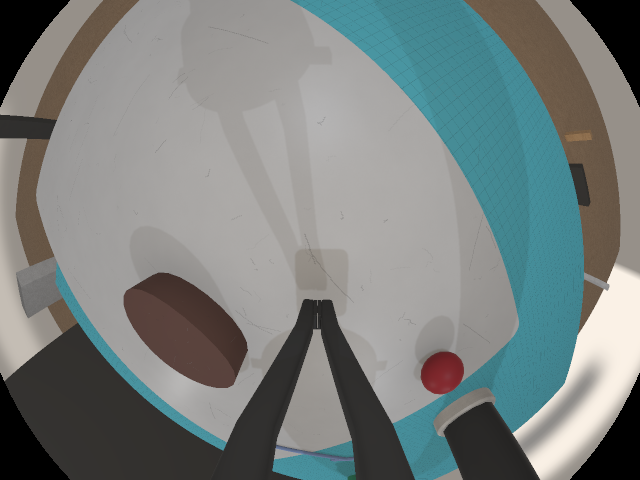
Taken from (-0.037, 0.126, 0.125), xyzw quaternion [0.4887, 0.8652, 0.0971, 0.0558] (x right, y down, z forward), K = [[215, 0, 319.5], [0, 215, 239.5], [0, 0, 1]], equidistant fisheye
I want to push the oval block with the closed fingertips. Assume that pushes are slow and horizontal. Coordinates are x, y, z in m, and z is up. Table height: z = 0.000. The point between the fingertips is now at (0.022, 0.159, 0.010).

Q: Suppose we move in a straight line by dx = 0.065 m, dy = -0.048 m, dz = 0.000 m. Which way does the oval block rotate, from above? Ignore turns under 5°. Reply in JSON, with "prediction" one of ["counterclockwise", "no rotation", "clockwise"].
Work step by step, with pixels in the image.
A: The push goes from (317, 306) to (215, 336).
In the image, it goes mostly left.
The center of mass is at (183, 331). Projected to the push's height, it's at (187, 326).
The push's line passes below the center of mass.
Pushing left, below the center of mass, turns it clockwise.
Answer: {"prediction": "clockwise"}

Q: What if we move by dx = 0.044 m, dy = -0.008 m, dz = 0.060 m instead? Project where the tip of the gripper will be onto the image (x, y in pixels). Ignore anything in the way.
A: (255, 417)
